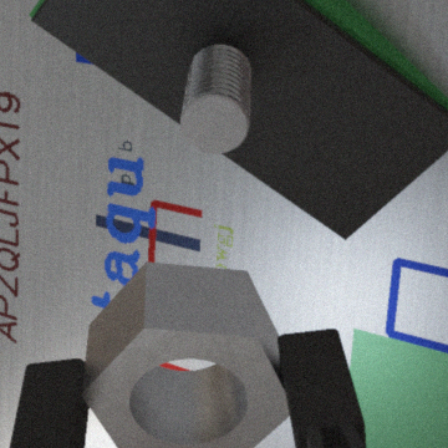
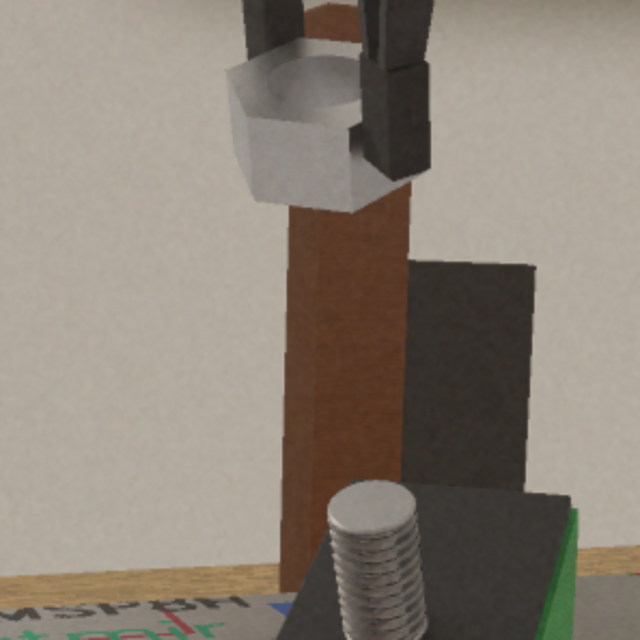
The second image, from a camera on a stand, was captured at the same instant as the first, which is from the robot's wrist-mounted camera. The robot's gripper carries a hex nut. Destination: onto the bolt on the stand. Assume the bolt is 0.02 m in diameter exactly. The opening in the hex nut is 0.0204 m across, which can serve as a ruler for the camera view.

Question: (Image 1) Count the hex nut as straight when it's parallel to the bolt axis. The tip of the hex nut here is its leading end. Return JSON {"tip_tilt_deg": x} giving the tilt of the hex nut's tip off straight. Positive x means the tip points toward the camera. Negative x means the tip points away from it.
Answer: {"tip_tilt_deg": -2}
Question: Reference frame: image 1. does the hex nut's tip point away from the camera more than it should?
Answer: yes
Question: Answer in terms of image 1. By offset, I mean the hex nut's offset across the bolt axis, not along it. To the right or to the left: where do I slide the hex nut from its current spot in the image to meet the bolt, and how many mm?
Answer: To the right, 1.1 mm
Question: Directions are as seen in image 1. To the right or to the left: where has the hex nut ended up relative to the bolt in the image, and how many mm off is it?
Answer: To the left, 1.1 mm
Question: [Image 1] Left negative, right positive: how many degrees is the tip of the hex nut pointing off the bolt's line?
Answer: -6°
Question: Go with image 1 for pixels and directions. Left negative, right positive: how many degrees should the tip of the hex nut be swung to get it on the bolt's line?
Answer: 6°
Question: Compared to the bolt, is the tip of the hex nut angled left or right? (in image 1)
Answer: Left.
